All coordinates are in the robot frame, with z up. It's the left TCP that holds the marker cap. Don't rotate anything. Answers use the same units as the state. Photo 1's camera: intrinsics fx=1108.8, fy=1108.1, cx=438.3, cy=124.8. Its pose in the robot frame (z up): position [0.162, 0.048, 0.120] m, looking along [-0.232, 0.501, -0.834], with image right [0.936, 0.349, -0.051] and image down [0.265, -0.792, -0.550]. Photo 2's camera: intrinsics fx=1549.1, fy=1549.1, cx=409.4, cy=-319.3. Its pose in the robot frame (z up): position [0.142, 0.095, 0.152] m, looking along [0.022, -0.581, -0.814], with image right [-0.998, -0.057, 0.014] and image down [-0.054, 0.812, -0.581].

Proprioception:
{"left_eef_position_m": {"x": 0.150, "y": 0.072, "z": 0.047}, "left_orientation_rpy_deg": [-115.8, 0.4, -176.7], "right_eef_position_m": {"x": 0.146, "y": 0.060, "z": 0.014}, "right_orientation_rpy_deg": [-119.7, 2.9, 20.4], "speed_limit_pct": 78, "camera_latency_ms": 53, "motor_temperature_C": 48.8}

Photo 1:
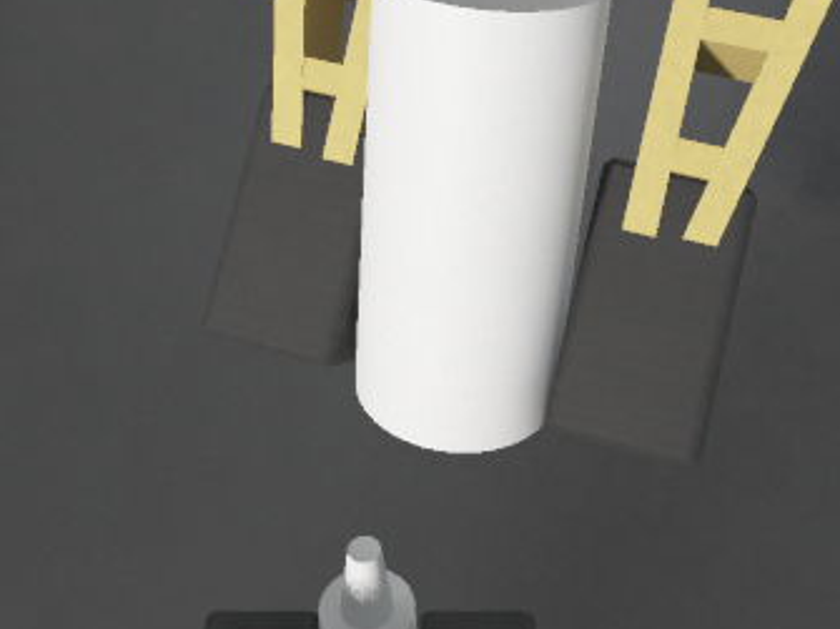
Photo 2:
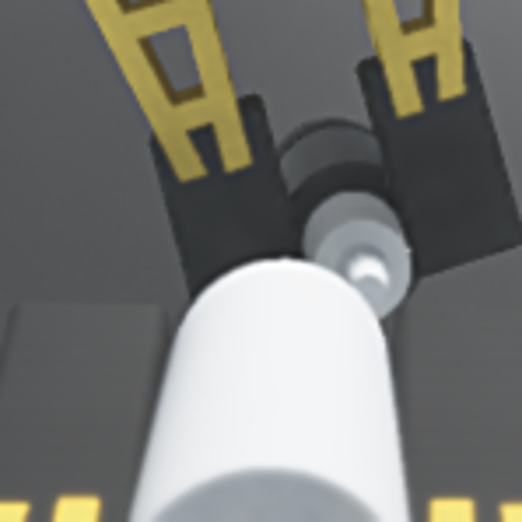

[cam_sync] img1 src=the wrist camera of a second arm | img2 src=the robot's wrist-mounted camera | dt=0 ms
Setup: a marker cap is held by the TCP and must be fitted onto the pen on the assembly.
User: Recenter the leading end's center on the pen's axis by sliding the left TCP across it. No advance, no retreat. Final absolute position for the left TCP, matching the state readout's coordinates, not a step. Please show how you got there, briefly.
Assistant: Now at {"x": 0.150, "y": 0.072, "z": 0.047}
Move by {"x": -0.007, "y": -0.001, "z": 0.000}
x: 0.150 - 0.007 = 0.143
y: 0.072 - 0.001 = 0.071
z: 0.047 + 0.000 = 0.047
So: {"x": 0.143, "y": 0.071, "z": 0.047}
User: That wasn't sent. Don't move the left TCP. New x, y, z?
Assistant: {"x": 0.150, "y": 0.072, "z": 0.047}
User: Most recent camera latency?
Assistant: 53 ms
